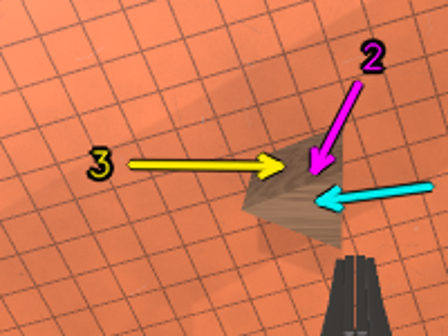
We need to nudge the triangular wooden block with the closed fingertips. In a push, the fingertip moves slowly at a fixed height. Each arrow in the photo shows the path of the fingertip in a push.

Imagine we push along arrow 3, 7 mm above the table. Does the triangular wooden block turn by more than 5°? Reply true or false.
false
